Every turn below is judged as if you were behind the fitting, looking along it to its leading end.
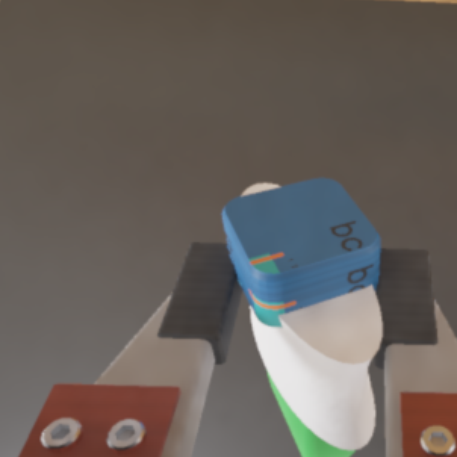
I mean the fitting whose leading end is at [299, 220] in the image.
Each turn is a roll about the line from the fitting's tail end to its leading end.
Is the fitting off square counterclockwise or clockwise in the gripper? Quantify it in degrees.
27° clockwise
